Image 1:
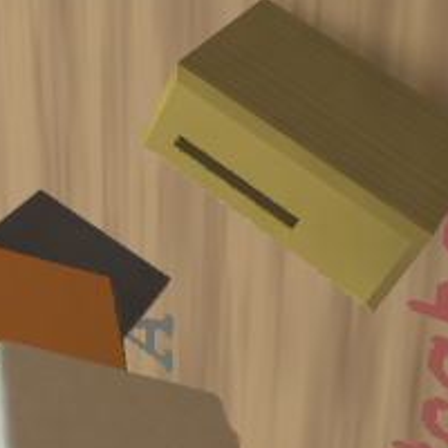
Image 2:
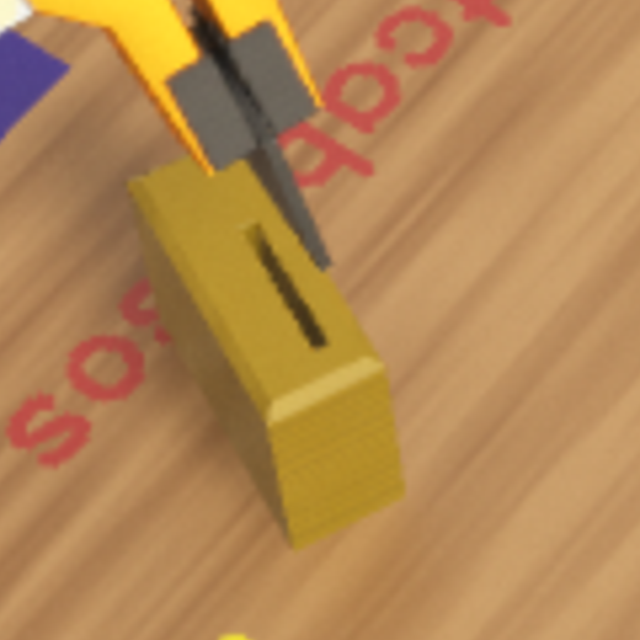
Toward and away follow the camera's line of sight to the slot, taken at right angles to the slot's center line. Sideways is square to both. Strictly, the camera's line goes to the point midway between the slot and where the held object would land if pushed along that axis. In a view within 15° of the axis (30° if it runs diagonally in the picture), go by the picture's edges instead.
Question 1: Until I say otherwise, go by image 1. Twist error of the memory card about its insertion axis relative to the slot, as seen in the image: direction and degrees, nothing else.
counterclockwise 1.8°

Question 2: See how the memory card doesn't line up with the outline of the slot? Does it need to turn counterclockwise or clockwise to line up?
clockwise

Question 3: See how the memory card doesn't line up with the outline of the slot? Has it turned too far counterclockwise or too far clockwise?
counterclockwise

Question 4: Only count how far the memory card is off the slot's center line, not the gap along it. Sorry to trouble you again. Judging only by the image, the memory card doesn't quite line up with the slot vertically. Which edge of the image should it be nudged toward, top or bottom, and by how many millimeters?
Bottom, 8.4 mm

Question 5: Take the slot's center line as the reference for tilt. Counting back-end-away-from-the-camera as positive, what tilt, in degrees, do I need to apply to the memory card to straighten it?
7.9 degrees

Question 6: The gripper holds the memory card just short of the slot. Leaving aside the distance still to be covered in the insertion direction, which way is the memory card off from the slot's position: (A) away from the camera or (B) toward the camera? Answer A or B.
A
